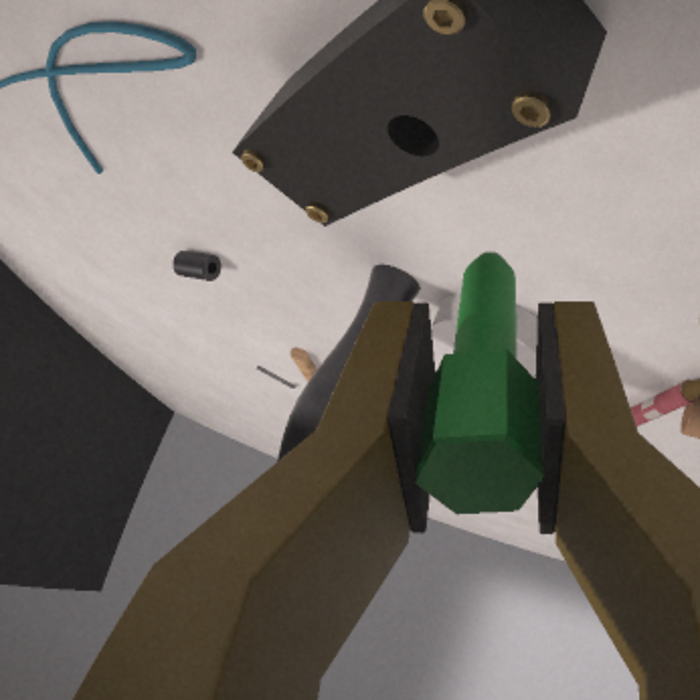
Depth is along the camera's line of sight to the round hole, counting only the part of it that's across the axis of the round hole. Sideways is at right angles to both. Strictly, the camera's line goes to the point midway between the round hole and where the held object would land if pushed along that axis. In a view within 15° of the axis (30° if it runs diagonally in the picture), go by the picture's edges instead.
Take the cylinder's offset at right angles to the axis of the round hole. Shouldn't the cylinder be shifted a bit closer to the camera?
Yes
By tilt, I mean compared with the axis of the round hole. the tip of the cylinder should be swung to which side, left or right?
right
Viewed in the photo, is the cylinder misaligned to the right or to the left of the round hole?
Right
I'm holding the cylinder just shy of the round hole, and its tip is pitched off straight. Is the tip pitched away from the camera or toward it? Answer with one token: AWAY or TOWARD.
AWAY
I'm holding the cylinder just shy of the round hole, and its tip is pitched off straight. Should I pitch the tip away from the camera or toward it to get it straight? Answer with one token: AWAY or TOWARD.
TOWARD
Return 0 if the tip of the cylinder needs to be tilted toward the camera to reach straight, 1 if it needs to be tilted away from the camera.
0
